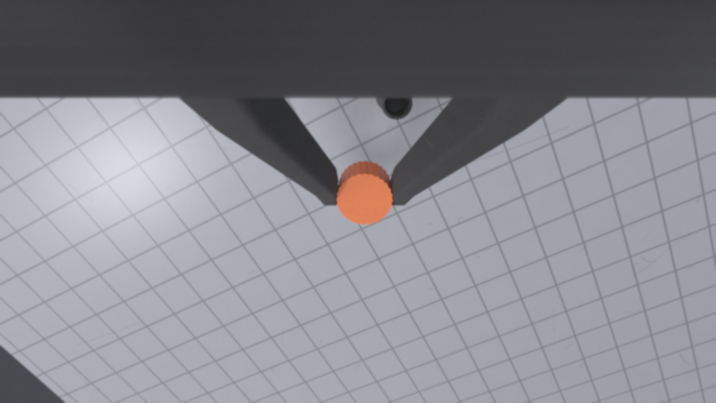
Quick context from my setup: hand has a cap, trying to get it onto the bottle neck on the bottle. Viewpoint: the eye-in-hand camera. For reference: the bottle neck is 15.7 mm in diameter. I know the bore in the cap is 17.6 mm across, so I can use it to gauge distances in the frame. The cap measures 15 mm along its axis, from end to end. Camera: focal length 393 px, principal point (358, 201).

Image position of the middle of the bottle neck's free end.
(397, 104)
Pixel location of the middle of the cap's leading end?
(364, 185)
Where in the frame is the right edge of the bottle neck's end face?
(412, 104)
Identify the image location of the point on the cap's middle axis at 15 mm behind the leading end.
(364, 199)
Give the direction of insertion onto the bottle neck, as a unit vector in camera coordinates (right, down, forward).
[0.00, -0.40, 0.92]
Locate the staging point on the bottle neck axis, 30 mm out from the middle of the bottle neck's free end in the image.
(403, 116)
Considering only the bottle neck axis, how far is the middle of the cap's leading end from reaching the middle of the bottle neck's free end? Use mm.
Can't tell exactly when looking along the axis: probably 30 to 52 mm. A look from the side would help.
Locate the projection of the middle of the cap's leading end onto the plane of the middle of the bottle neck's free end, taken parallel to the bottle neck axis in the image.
(363, 159)
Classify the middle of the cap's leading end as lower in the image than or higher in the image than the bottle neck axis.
lower
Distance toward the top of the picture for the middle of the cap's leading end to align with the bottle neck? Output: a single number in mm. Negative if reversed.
29.0
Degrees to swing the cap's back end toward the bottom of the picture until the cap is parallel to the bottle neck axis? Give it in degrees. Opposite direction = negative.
-2
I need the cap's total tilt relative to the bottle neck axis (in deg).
2°
